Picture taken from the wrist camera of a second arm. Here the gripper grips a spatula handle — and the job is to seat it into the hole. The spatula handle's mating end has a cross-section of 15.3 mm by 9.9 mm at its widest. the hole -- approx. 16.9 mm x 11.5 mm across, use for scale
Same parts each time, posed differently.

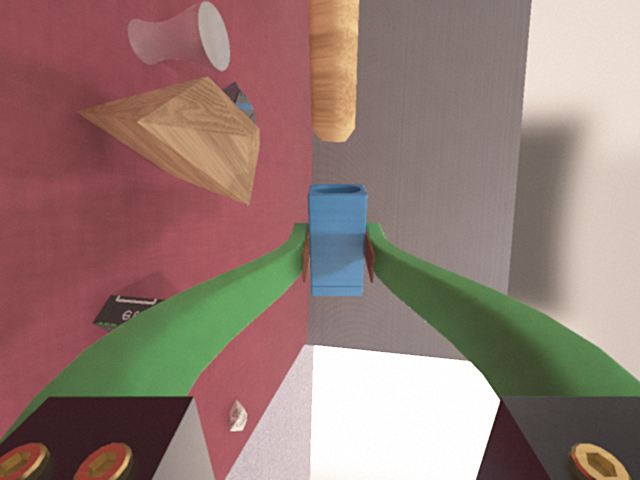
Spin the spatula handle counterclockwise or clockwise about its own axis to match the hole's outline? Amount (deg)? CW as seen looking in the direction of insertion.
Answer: counterclockwise, 35 degrees

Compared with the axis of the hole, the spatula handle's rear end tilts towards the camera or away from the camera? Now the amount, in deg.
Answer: 0 degrees

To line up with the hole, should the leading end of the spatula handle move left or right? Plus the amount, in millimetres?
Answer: right, 1.5 mm

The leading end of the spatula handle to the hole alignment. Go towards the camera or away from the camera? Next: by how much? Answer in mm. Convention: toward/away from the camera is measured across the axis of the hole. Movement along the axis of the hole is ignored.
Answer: towards, 3.0 mm

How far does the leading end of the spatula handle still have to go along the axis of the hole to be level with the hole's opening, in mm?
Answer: 16.0 mm

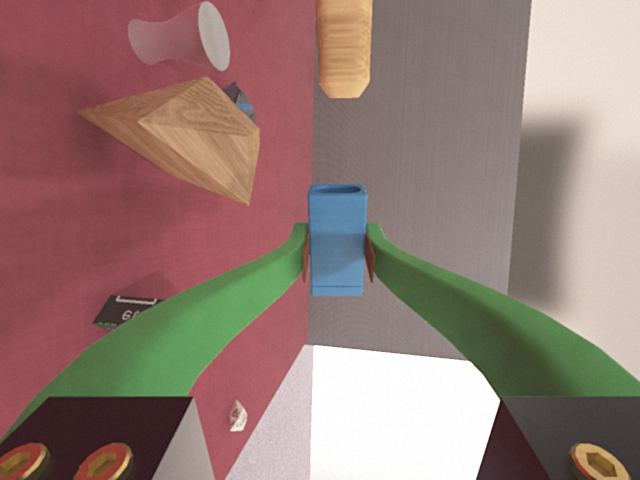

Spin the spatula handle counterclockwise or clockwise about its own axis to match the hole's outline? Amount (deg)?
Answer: counterclockwise, 5 degrees

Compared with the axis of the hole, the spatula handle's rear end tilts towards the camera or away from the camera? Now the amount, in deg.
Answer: towards, 3 degrees

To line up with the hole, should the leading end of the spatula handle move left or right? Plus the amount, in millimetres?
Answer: left, 1.9 mm

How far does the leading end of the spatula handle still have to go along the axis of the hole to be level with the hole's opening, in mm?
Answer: 29.0 mm

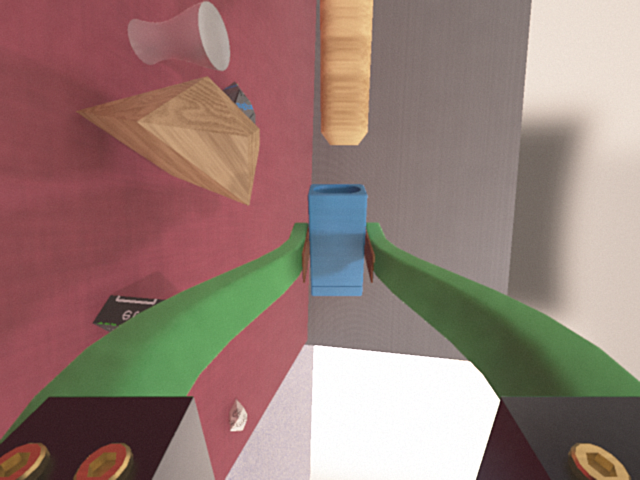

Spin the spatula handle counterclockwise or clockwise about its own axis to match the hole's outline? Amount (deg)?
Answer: 0 degrees

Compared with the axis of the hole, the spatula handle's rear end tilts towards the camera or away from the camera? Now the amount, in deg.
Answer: away, 6 degrees

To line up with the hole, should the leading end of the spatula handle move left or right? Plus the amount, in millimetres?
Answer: left, 2.1 mm

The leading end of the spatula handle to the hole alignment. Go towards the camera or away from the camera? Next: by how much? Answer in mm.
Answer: towards, 0.7 mm

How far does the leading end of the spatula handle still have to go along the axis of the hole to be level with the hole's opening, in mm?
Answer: 14.9 mm

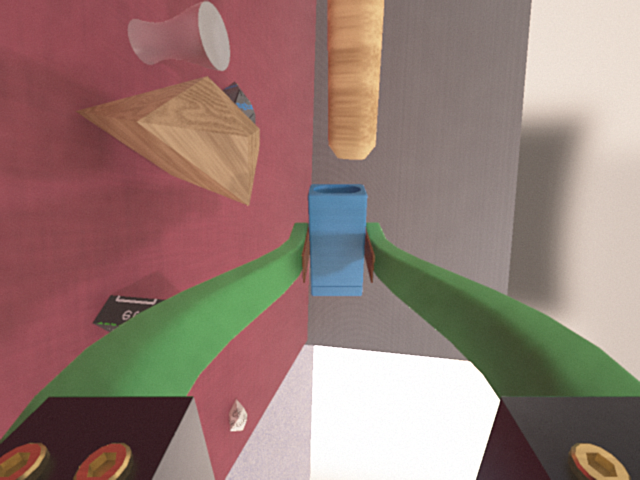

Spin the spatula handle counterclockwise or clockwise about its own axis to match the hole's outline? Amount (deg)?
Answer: counterclockwise, 24 degrees

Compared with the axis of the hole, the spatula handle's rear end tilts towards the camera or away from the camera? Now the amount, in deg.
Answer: 0 degrees

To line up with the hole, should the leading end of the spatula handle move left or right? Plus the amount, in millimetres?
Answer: left, 4.6 mm

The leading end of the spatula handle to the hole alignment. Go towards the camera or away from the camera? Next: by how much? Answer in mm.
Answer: away, 3.5 mm

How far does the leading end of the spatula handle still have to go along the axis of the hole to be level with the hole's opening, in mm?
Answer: 11.4 mm

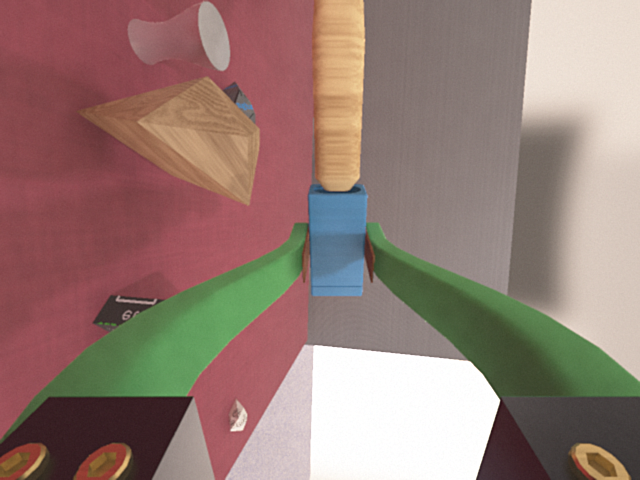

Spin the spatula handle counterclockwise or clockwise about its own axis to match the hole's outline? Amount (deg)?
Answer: 0 degrees

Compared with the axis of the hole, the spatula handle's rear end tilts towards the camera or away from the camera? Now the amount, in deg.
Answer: 0 degrees

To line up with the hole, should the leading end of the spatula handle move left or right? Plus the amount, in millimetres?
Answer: 0.0 mm

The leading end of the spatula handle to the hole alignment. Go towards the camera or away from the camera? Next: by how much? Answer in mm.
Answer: 0.0 mm

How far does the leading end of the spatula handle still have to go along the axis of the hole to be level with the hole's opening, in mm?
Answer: 0.1 mm

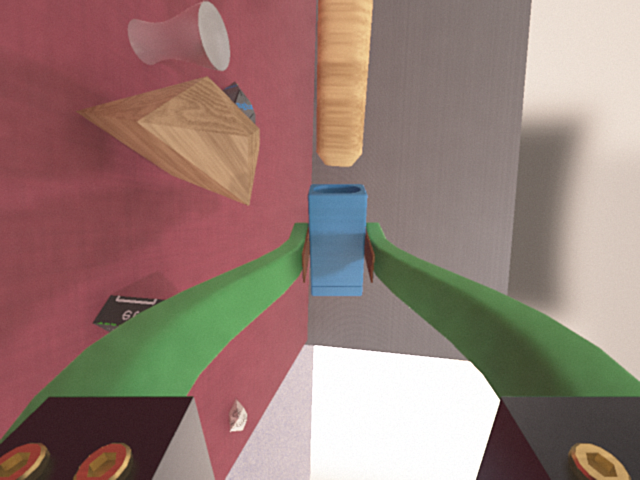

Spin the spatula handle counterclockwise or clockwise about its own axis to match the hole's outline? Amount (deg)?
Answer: counterclockwise, 8 degrees

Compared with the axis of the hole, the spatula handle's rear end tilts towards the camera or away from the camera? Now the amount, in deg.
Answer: away, 1 degree

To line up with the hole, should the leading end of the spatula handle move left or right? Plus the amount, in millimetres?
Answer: left, 0.3 mm

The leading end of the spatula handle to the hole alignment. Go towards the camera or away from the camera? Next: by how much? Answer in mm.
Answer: towards, 0.1 mm

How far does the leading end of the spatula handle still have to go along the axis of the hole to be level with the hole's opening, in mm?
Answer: 8.5 mm

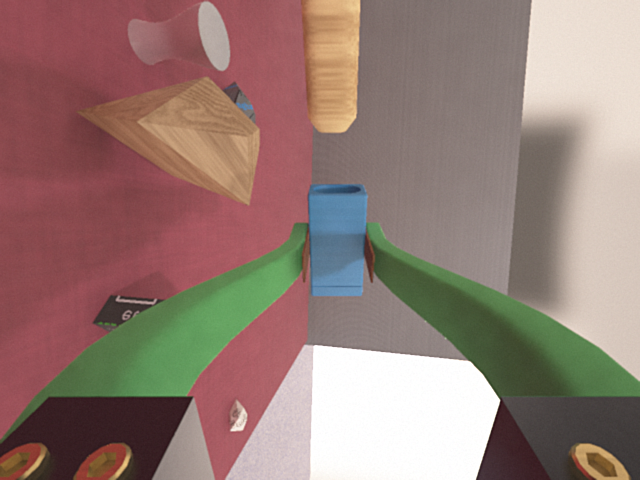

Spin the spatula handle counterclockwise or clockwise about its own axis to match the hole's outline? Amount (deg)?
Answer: 0 degrees

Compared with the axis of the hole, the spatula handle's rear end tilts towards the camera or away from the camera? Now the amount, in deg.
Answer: towards, 11 degrees

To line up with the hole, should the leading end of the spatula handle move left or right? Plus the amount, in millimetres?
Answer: right, 1.8 mm

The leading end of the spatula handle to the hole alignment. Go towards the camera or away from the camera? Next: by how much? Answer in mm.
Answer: away, 0.1 mm

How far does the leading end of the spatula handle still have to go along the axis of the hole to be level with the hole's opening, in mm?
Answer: 19.6 mm

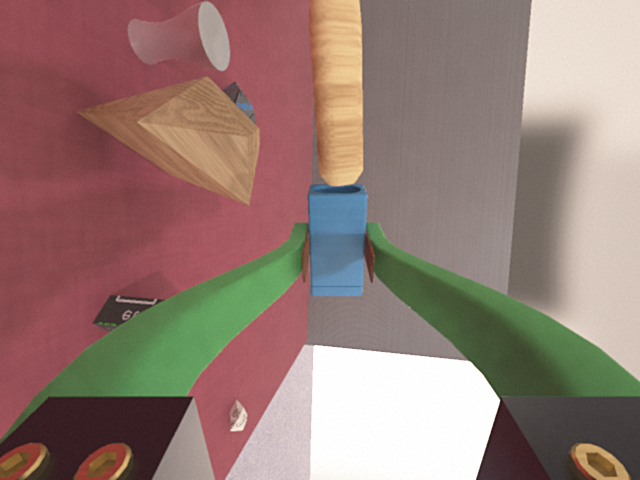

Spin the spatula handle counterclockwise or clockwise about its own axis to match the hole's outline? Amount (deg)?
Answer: clockwise, 26 degrees

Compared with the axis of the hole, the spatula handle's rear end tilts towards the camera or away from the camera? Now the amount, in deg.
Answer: away, 3 degrees

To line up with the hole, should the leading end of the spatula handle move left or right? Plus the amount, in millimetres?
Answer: left, 1.5 mm

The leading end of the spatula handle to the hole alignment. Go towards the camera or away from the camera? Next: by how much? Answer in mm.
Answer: away, 3.2 mm

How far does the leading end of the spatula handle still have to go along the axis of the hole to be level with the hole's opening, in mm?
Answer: 2.8 mm
